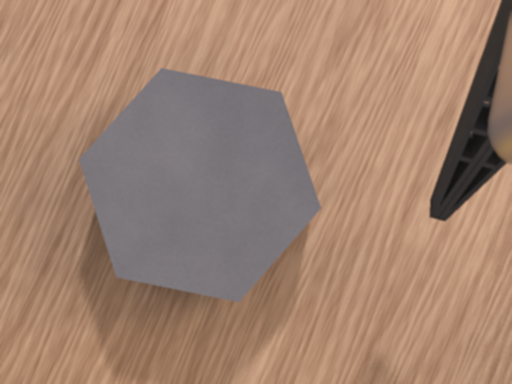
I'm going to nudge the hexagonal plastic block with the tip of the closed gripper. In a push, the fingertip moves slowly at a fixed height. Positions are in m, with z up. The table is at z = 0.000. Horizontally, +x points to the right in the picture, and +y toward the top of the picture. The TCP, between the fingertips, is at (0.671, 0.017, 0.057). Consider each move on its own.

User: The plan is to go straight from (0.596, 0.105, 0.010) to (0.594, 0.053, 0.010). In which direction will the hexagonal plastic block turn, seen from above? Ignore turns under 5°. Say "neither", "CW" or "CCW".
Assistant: neither

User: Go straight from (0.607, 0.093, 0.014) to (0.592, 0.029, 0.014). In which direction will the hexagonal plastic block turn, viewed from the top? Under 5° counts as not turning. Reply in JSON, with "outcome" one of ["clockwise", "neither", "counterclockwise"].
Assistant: {"outcome": "neither"}
